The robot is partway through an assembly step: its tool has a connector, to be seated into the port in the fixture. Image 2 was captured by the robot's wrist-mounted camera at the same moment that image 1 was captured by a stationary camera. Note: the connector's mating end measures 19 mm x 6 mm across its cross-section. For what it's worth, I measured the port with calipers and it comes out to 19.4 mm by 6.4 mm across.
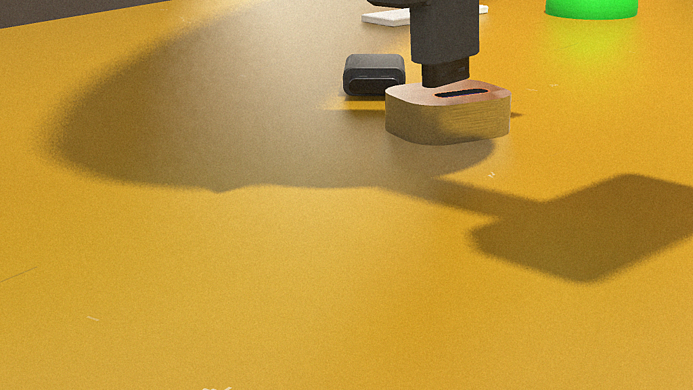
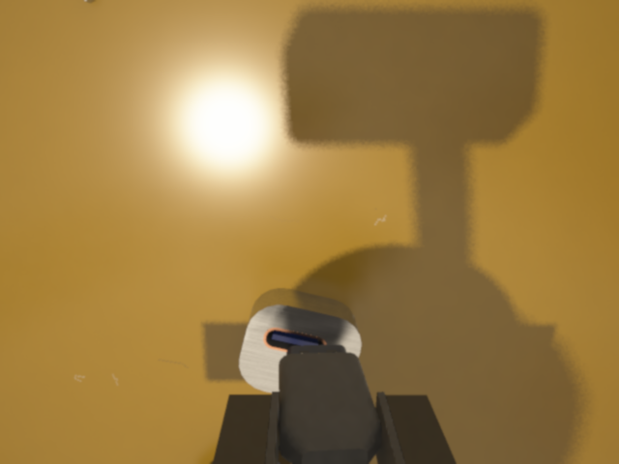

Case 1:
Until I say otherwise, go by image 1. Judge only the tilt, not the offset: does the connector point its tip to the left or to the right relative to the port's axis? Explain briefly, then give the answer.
Tip at (446, 81)
20 mm back along its center line: (444, 19)
If it were straight, that would be at (447, 19)
The difference has a component of 2.7 px to the left
At about 3.2 px/mm, that's 2.7 / 3.2 = 0.8 mm
Its rear end leans asin(0.8 / 20) = 2° that way, so its tip points to the right
Answer: Right
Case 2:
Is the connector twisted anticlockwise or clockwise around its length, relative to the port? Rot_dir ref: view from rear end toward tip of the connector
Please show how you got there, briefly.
Across its tip, its midline runs from (439, 80) to (452, 83)
Matched to the port, that would run from (441, 80) to (451, 83)
So it's rolled about 14° anticlockwise
Answer: Anticlockwise
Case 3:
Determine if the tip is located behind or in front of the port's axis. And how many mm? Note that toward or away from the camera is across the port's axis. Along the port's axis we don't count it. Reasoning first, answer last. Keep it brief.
Image 1: tip at (446, 81), port at (461, 93)
Image 2: tip at (316, 352), port at (295, 342)
Let g be the gap along the axis, d the offset away from image 1's camera, and s the offset to the right in image 1
s ≈ -5.1 mm
In image 1 it looks 3.5 mm out along the axis: 0.97 g + 0.22 d = 3.5
In image 2 it looks 6.7 mm across the axis (right is positive): -0.73 d - 0.68 s = 6.7
Solving: g = 4.6 mm, d = -4.4 mm
Answer: In front, 4.4 mm
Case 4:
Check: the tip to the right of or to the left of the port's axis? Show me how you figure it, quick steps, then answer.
Tip at (446, 81), port at (461, 93)
Gap along the axis ≈ 4.6 mm
Pushed straight in, it lands at (445, 95)
Its miss has a component of 15.7 px to the left
Scale that way ≈ 3.1 px/mm
Offset = 15.7 / 3.1 = 5.1 mm
Answer: Left
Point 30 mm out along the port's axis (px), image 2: (294, 407)
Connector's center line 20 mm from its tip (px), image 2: (323, 396)
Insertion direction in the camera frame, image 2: [-0.03, -0.28, 0.96]
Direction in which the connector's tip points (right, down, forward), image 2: [-0.08, -0.29, 0.95]
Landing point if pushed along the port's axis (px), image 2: (315, 344)
